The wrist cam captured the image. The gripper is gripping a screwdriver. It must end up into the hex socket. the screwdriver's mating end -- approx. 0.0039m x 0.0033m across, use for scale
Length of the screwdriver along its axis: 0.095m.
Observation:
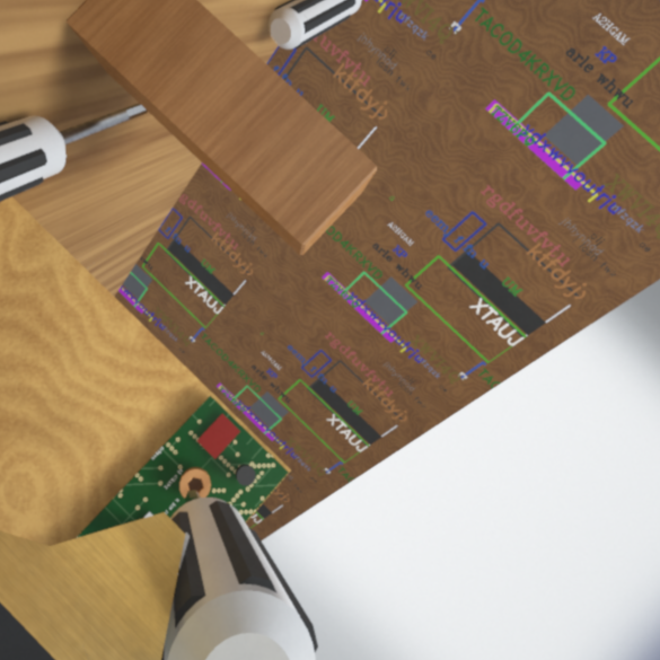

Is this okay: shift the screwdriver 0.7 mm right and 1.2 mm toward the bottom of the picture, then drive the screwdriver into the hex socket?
No. That move goes the wrong way. Tilt the screwdriver's back end 3° left and 3° toward the top of the picture, pivoting on its tip. Roll it 20° clockwise, as seen from its back end. Move the screwdriver 0.7 mm right and 1.2 mm toward the top of the picture. Then slide it straight in.
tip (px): [192, 497]
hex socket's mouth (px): [195, 485]
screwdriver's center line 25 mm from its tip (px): [199, 520]
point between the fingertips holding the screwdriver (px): [216, 595]
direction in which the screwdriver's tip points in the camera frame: [-0.18, 0.18, 0.97]
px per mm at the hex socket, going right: 3.7
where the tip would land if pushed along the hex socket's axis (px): [192, 490]
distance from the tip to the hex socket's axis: 1.4 mm
